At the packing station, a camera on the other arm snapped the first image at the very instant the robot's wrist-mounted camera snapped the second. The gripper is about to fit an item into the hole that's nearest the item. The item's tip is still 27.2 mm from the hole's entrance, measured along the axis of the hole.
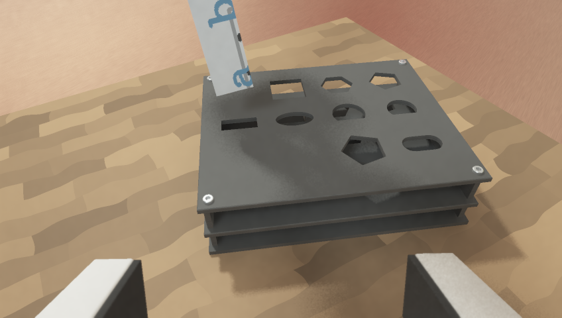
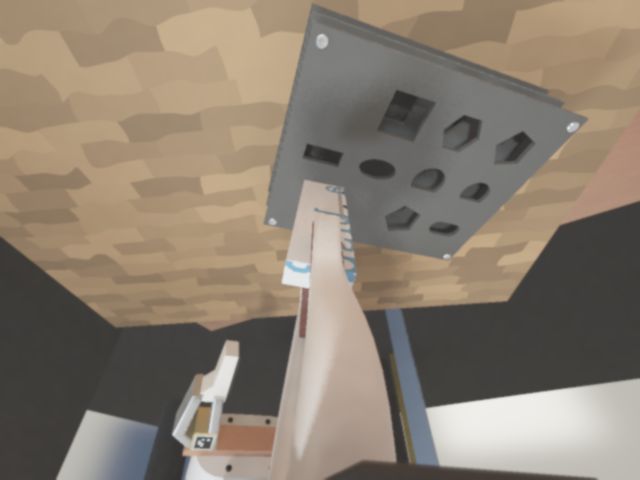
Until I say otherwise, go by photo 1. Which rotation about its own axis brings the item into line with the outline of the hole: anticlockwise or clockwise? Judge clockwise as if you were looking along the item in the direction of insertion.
clockwise
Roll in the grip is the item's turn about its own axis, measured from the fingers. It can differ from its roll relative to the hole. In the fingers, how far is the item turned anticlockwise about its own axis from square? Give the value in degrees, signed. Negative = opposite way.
1
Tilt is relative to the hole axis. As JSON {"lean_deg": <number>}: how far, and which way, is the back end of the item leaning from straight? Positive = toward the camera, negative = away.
{"lean_deg": -18}
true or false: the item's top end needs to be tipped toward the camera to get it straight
true
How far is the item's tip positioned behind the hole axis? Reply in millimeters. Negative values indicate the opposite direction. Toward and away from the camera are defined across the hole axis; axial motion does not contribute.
-4
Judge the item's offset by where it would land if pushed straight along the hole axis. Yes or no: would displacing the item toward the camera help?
No
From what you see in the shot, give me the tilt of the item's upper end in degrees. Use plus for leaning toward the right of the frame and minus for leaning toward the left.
-8°
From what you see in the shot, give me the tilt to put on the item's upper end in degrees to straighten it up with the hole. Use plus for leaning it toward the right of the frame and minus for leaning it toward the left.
8°
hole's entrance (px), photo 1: (239, 123)
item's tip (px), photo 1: (234, 89)
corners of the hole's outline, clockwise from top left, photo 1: (221, 120), (256, 117), (257, 127), (221, 130)
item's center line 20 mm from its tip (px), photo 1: (224, 53)
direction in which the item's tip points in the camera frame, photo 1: [0.20, 0.86, 0.46]
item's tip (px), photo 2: (322, 191)
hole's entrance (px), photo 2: (323, 155)
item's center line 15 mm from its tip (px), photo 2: (322, 202)
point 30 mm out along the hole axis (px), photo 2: (325, 188)
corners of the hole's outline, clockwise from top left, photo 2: (306, 143), (344, 153), (338, 167), (302, 158)
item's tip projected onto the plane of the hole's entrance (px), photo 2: (320, 162)
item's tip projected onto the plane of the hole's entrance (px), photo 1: (239, 128)
